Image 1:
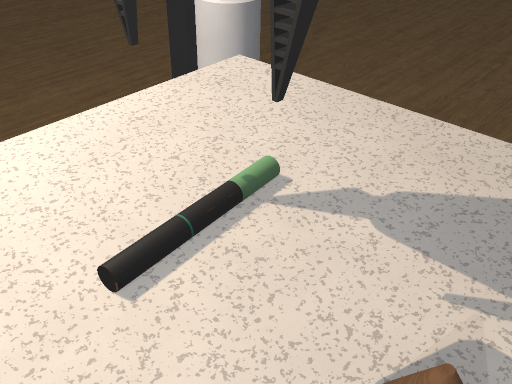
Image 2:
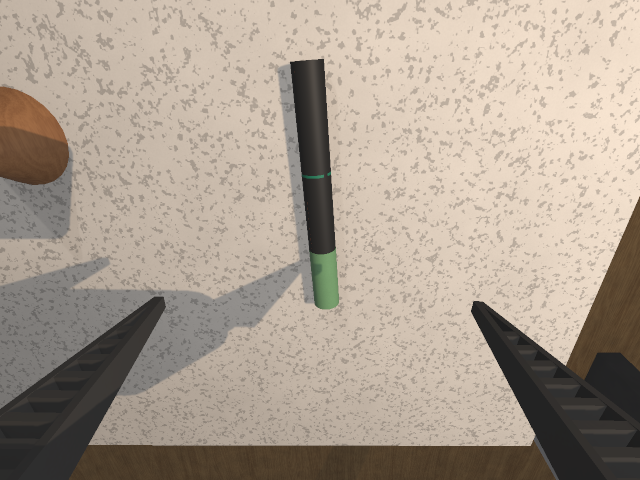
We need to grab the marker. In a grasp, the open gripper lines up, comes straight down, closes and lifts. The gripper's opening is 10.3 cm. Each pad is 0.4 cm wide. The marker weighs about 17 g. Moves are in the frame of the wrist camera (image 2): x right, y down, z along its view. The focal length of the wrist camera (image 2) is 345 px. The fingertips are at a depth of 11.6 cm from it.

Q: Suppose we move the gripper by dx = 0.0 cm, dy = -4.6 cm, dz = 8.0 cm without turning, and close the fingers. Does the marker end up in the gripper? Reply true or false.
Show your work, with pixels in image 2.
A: Open fingertips: (228, 196) and (409, 198)
Their height above the table: 0.5 cm
Way in: clear.
The fingers overlap it by 1.1 cm from their tips.
Width at the pads: 1.5 cm
Once gripped, the pads press on it about 5° from head-on.
Weight: about 17 g
Center of mass: (318, 201), 0.1 cm horizontally from the middle of where it's gripped
The pads can hold that.
Answer: true

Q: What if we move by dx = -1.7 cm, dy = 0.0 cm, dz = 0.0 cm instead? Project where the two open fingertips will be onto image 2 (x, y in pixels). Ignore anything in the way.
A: (113, 301) and (420, 306)

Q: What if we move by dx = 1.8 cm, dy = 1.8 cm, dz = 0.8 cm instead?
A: (225, 347) and (513, 351)
